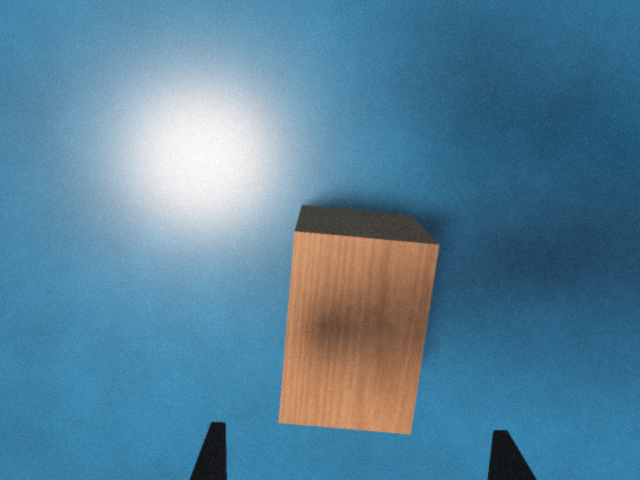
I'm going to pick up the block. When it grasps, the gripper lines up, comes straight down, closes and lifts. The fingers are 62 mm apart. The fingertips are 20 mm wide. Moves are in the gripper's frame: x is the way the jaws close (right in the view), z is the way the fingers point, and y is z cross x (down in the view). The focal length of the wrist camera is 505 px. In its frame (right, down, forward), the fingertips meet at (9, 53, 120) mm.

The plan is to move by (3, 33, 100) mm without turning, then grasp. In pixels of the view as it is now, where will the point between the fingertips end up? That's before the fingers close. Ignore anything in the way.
(346, 381)

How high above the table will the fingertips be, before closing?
28 mm

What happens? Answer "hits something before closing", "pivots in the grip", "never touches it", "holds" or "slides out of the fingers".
holds
